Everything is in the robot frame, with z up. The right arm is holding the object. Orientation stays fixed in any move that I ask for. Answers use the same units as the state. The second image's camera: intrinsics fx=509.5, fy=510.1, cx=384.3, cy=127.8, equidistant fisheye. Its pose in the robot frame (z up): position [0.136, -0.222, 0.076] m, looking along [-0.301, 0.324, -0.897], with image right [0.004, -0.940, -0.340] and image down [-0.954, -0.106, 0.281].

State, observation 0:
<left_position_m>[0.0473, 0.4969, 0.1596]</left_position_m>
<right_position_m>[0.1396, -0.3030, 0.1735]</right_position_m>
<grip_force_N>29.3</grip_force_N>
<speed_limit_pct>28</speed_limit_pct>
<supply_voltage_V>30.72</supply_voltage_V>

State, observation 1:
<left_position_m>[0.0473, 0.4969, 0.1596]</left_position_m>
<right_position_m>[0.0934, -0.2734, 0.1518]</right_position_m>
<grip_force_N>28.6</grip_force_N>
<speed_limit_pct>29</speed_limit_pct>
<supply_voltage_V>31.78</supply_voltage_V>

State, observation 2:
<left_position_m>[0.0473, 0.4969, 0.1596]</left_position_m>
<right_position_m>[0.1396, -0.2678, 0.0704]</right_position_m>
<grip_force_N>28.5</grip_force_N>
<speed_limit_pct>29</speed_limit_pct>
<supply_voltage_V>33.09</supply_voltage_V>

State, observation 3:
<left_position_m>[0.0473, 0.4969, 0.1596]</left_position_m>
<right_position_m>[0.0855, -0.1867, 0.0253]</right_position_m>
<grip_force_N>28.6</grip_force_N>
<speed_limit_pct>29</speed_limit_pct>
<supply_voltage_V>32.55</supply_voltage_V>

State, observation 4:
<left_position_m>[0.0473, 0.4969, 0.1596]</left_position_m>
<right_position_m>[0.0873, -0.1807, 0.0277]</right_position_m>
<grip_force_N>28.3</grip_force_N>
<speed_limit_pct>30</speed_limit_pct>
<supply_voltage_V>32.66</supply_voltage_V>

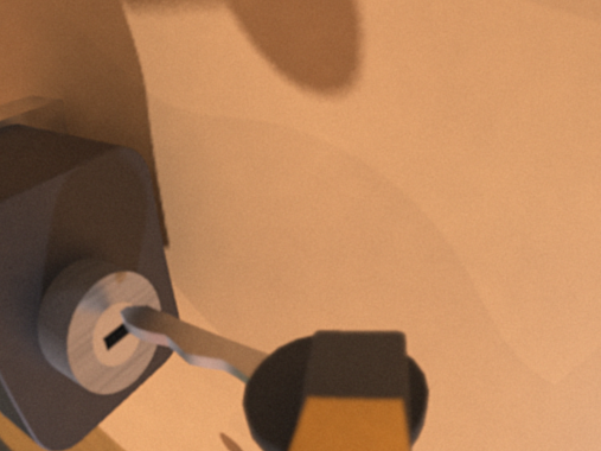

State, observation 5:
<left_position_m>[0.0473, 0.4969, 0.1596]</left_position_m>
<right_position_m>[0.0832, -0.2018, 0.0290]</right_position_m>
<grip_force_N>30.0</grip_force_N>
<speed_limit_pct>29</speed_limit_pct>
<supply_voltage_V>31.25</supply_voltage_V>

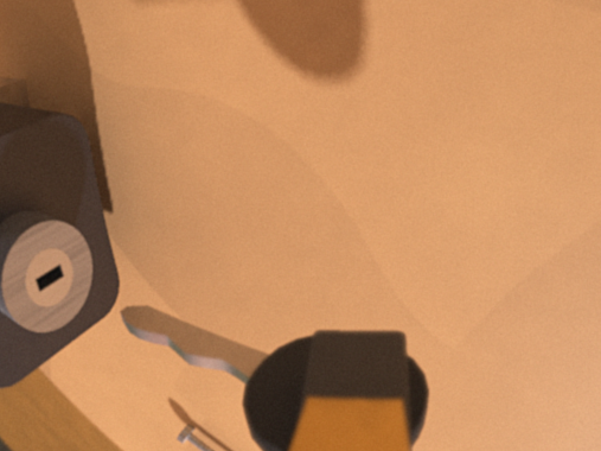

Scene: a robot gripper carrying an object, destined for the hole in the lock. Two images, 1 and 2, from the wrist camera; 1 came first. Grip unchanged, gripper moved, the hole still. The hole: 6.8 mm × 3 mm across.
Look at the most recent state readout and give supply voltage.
31.25 V

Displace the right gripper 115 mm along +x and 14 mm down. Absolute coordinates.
[0.1982, -0.2018, 0.0150]

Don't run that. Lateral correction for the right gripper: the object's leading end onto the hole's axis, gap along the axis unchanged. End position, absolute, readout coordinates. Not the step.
[0.0824, -0.2018, 0.0287]
